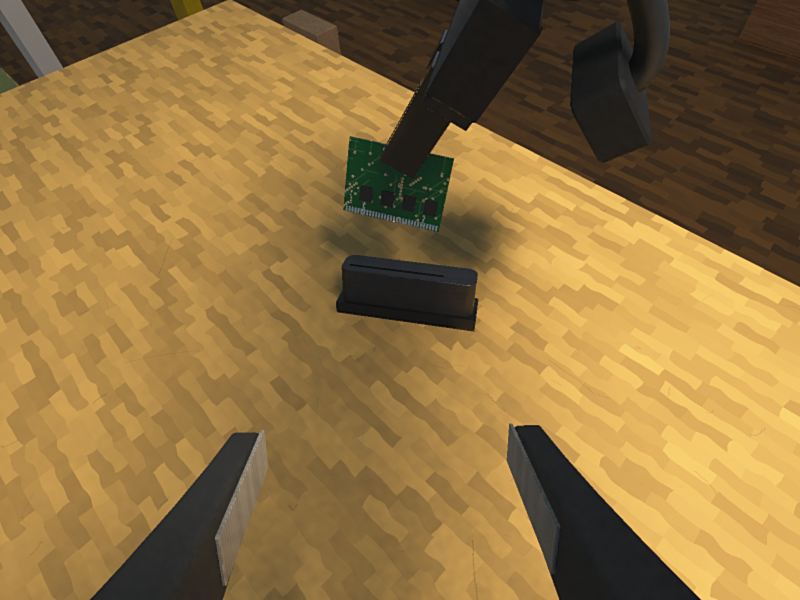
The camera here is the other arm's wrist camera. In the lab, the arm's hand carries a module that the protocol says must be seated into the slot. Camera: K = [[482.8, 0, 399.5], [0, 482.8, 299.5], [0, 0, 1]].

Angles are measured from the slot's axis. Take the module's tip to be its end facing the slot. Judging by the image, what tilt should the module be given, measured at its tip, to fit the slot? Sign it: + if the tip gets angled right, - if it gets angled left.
7°
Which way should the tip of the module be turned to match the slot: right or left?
Right
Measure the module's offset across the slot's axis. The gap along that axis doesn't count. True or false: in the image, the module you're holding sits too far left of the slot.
True
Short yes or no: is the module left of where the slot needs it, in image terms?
Yes
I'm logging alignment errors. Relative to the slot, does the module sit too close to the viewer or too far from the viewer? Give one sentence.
It sits too far from the viewer.
